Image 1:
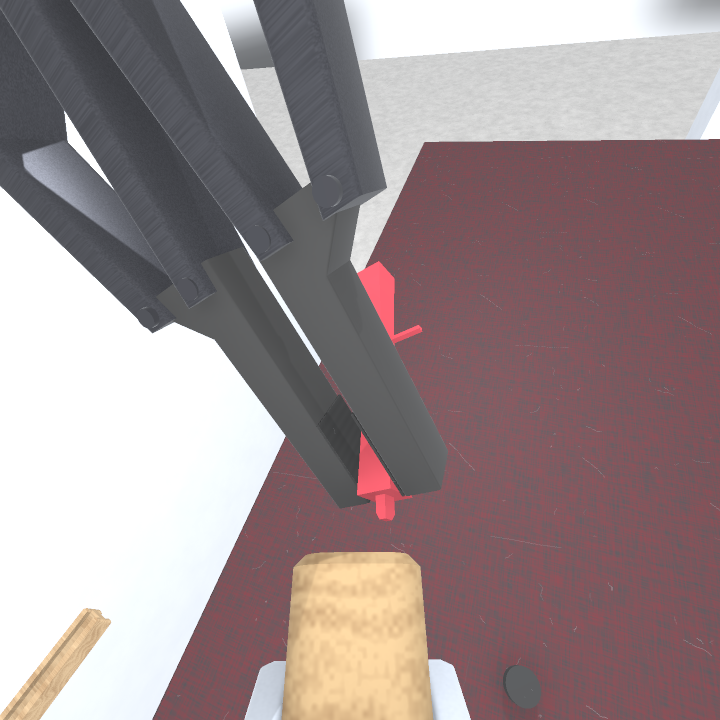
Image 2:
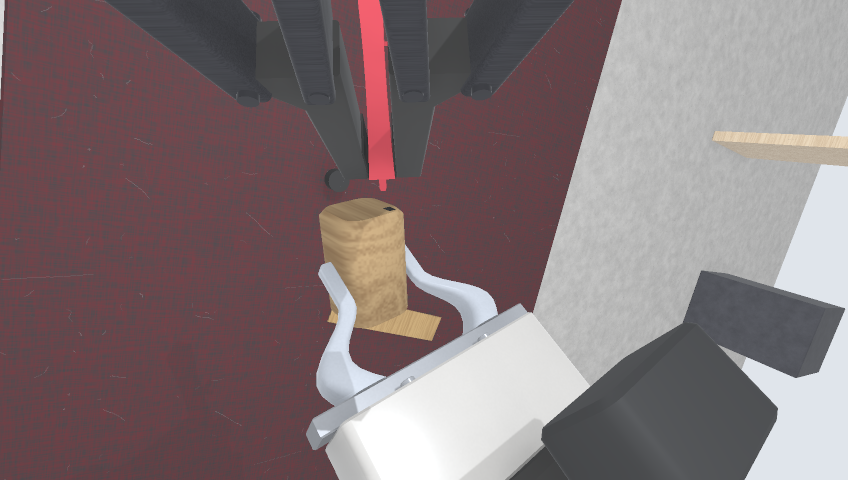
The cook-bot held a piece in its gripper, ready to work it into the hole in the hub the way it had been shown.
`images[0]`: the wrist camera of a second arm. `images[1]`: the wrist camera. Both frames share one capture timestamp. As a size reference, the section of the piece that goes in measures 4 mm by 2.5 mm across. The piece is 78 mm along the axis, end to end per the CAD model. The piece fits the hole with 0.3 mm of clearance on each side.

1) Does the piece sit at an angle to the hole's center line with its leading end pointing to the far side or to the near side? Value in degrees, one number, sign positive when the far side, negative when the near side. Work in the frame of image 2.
0
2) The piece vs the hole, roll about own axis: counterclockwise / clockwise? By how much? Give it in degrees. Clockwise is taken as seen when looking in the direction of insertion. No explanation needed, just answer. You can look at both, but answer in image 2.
36 deg clockwise
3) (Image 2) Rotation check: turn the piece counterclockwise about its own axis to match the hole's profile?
Yes
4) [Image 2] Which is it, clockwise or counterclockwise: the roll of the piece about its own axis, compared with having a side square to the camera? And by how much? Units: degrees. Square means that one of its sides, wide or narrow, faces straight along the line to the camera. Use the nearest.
Hard to tell from this view: somewhere between 12 deg clockwise and 31 deg counterclockwise. I'd look again from closer, or from another side.
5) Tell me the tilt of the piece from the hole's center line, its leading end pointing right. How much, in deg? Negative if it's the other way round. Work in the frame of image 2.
0
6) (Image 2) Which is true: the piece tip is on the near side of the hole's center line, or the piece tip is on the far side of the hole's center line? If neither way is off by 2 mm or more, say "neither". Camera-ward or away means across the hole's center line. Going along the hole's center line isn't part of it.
neither
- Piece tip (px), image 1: (385, 519)
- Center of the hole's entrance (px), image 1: (393, 554)
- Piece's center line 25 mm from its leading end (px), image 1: (381, 418)
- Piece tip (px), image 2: (383, 190)
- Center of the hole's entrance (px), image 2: (389, 208)
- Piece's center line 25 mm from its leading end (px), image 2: (378, 119)
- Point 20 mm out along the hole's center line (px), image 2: (386, 155)
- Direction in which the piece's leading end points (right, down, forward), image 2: [0.03, 0.93, 0.38]
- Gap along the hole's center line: 7 mm
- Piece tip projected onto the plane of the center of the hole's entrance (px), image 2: (384, 208)
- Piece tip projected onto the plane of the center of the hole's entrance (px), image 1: (387, 555)
